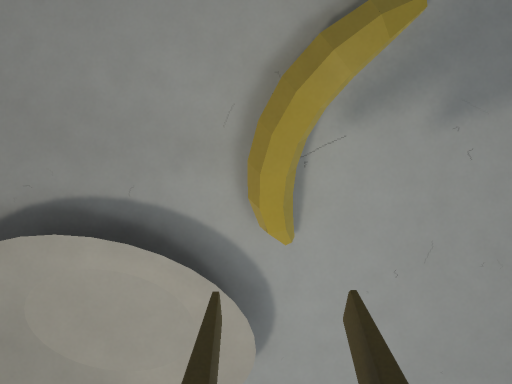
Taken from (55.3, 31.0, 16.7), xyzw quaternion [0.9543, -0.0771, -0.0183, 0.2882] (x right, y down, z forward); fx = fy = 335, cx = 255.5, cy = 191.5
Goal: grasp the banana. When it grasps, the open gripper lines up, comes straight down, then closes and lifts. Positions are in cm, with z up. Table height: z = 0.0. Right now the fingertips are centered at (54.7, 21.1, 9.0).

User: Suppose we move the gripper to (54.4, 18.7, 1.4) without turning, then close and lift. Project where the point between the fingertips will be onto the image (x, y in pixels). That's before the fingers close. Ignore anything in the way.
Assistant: (271, 222)

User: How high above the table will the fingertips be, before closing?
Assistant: 1.4 cm

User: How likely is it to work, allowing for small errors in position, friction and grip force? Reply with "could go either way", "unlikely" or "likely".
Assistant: could go either way

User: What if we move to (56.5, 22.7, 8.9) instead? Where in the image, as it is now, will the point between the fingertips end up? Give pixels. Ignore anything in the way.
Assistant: (330, 263)
